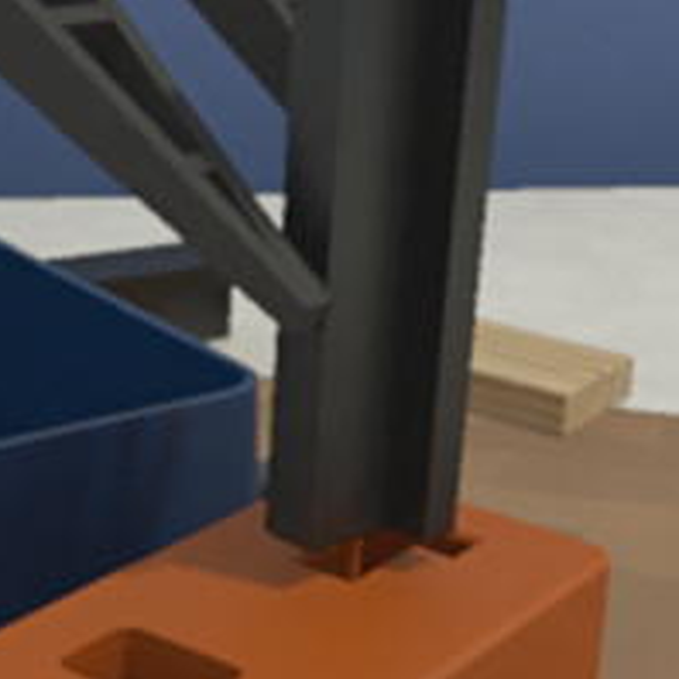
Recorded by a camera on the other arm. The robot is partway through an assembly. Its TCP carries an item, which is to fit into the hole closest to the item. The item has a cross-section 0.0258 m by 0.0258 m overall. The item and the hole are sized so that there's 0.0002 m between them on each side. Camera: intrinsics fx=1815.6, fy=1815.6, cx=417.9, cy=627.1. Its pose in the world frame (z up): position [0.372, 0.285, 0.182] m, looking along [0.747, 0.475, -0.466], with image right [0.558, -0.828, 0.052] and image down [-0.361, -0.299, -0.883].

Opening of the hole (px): (370, 543)
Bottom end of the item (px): (343, 530)
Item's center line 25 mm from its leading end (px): (354, 381)
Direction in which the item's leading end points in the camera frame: [-0.09, 0.92, 0.39]
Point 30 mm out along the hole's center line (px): (377, 374)
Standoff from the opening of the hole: 5 mm
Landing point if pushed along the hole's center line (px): (342, 559)
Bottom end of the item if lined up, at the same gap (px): (371, 515)
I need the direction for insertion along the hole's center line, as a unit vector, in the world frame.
[0.00, 0.00, -1.00]
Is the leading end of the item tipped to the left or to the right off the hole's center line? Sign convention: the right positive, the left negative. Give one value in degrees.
-2
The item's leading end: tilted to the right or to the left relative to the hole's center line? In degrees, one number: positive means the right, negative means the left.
-2
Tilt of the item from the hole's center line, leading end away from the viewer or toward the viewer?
Toward
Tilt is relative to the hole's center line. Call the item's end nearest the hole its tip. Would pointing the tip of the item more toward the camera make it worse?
Yes
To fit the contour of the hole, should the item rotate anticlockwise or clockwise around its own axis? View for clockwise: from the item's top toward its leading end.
Anticlockwise
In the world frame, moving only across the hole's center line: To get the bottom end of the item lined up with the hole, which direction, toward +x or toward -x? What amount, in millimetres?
8 mm +x
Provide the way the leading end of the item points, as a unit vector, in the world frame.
[-0.09, -0.02, -1.00]
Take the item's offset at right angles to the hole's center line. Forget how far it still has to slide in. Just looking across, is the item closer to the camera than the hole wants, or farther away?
closer
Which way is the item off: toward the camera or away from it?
Toward the camera, 7 mm.
